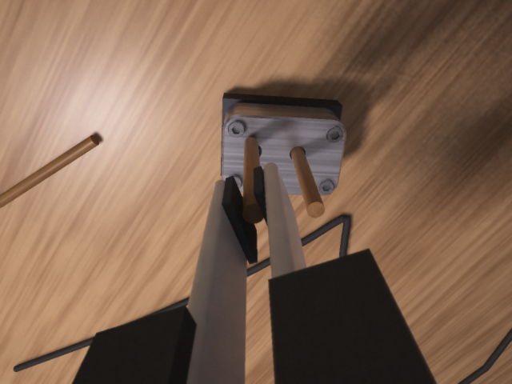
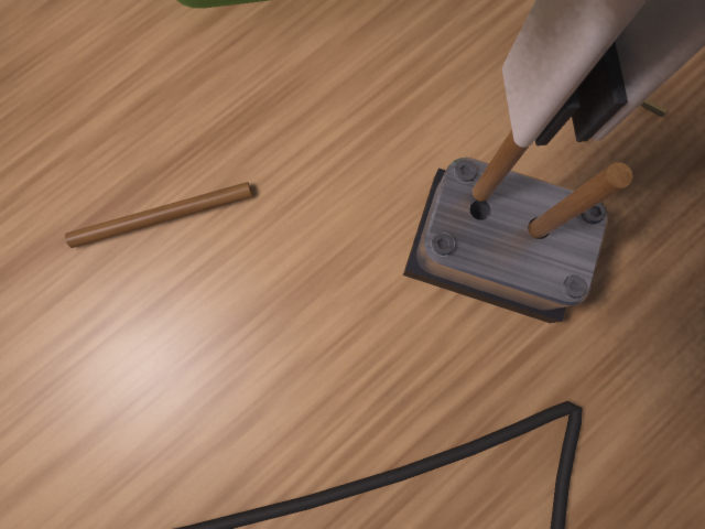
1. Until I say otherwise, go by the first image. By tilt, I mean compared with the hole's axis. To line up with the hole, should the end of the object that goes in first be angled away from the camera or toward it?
toward
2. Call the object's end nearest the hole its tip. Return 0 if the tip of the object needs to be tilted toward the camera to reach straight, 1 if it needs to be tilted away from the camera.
0
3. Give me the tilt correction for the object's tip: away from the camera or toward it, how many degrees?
Toward the camera, 4°
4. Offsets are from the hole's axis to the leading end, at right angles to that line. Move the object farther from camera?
Yes
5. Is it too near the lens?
Yes
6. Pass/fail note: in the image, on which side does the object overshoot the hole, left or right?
Left
